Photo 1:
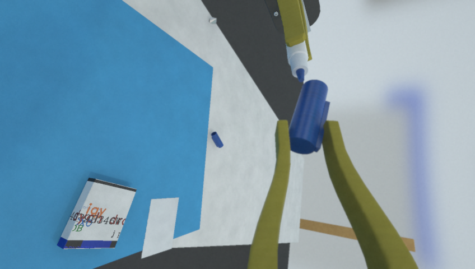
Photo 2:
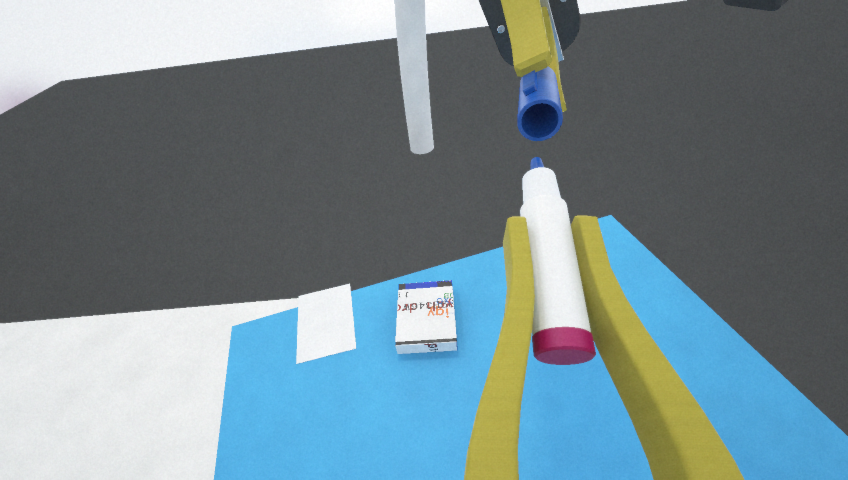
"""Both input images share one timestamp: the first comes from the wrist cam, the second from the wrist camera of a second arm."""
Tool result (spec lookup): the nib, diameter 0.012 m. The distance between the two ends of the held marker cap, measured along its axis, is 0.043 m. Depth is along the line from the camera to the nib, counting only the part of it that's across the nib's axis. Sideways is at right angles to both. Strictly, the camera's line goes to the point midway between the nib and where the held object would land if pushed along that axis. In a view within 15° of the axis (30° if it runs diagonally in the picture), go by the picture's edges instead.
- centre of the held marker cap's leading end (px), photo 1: [314, 89]
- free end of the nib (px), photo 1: [301, 80]
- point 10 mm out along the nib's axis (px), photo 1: [303, 90]
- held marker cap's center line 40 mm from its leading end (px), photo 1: [300, 140]
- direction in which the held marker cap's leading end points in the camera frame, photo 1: [0.37, -0.79, 0.49]
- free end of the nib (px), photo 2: [536, 160]
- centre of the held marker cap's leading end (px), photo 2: [539, 121]
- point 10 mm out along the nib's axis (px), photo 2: [533, 141]
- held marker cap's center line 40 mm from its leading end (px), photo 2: [538, 85]
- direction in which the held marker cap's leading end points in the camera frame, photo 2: [-0.22, 0.63, -0.75]
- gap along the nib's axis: 12.6 mm
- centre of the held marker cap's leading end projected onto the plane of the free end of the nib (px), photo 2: [543, 145]
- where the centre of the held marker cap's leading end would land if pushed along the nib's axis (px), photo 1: [311, 75]
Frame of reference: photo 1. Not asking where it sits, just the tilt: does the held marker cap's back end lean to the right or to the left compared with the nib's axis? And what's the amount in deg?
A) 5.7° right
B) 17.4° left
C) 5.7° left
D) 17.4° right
B
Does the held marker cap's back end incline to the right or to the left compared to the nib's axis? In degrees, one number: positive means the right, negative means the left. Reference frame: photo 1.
-17.4
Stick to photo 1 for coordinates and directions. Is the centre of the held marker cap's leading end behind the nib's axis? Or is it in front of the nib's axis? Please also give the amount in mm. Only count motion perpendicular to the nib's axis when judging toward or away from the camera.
in front, 2.0 mm
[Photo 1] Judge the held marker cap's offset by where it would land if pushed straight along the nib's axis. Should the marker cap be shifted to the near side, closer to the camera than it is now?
No
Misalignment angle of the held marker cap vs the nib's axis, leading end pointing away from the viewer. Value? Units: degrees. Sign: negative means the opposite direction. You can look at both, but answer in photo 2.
-18.4
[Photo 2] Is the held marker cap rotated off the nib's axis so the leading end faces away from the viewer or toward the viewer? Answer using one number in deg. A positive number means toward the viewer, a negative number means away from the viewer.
+18.4
